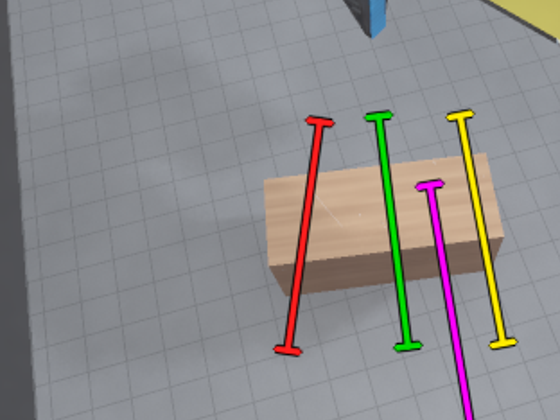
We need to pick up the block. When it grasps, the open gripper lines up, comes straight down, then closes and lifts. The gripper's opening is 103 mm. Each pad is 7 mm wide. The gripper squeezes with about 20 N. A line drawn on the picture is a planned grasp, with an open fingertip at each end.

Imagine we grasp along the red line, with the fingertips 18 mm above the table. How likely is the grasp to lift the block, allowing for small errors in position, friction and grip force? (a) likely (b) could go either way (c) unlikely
a
